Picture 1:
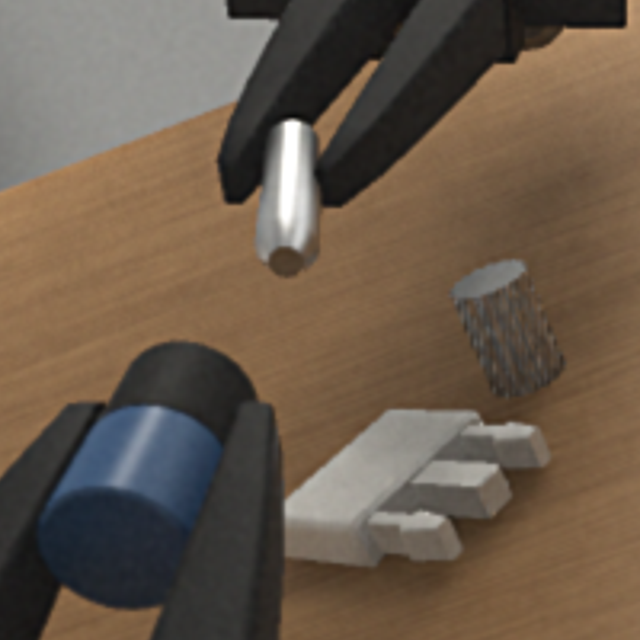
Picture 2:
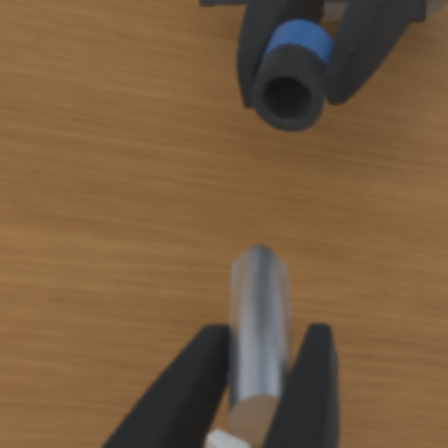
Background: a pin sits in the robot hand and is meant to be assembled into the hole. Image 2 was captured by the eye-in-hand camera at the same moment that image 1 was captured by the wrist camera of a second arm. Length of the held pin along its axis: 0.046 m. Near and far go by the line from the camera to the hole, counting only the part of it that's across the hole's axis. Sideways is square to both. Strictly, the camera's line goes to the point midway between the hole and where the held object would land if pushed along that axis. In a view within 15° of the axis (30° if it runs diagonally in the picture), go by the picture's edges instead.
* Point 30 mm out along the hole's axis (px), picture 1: [249, 282]

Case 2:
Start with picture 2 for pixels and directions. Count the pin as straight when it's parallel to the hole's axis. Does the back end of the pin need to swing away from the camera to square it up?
Yes

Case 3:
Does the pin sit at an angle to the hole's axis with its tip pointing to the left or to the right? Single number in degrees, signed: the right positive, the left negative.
-8.6

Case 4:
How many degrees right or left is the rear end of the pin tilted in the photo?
8.6° right.
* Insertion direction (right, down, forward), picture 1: [0.00, 0.56, -0.83]
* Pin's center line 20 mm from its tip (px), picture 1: [289, 208]
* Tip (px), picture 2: [259, 256]
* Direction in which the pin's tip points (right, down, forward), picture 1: [0.17, 0.55, -0.82]
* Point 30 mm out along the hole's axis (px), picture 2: [266, 162]

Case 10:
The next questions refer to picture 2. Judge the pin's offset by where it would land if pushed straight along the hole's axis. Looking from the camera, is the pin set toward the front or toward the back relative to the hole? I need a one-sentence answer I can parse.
It is set toward the back.
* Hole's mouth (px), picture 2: [287, 99]
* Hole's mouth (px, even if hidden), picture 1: [191, 399]
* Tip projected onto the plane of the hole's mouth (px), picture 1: [198, 455]
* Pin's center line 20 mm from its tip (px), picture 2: [260, 318]
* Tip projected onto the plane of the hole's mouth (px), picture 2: [296, 132]
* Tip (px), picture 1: [286, 261]
